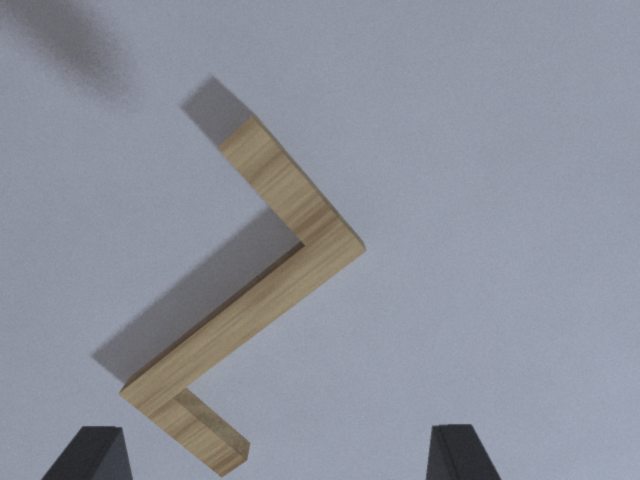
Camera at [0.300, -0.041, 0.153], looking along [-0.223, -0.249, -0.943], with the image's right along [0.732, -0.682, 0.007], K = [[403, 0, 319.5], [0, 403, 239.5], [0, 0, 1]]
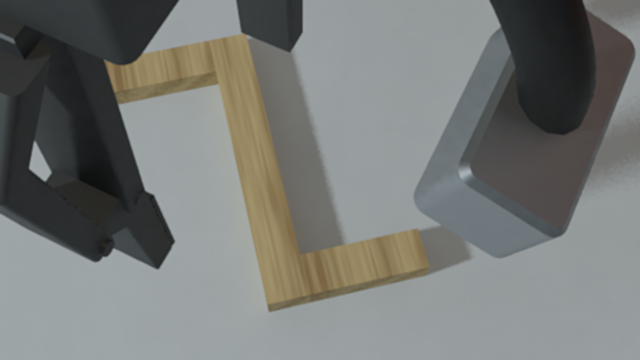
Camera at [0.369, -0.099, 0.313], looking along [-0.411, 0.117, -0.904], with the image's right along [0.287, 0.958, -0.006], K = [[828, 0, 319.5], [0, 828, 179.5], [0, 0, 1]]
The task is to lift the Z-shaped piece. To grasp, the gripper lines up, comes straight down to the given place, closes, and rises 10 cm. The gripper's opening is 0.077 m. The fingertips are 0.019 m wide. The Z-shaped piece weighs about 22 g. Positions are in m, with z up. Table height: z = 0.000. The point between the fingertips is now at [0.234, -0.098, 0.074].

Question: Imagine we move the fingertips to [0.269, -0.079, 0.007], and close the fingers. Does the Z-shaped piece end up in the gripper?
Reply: Yes
